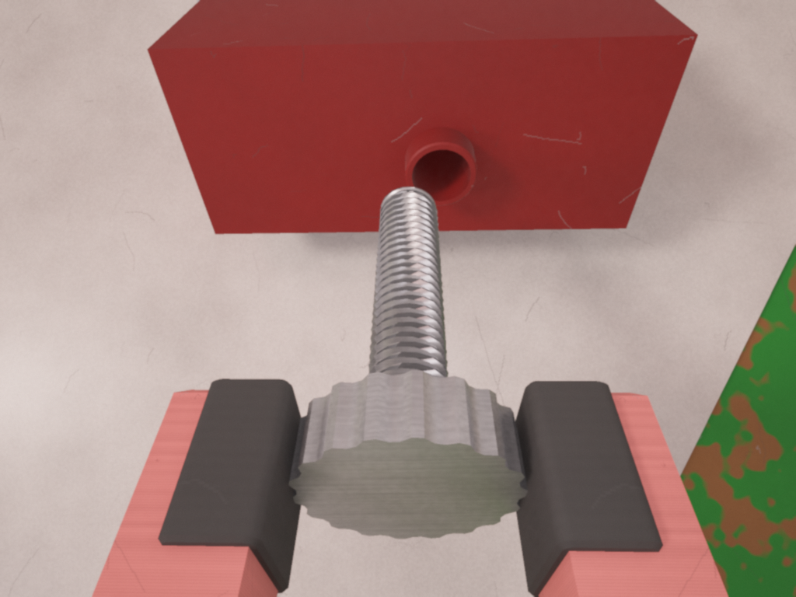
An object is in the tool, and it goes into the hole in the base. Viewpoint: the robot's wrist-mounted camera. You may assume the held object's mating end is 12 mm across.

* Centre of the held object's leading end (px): [408, 209]
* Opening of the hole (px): [441, 176]
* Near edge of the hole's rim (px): [440, 149]
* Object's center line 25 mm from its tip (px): [408, 294]
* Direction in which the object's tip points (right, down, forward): [0.02, -0.71, 0.70]
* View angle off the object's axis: 35°
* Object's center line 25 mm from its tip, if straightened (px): [408, 294]
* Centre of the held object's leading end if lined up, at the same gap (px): [443, 208]
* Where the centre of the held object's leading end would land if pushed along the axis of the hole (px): [408, 178]
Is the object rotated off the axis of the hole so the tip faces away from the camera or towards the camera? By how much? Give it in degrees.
0°
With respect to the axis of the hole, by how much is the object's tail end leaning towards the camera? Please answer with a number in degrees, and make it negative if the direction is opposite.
0
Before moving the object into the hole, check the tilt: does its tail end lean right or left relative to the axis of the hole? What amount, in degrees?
0°
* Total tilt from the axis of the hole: 0°
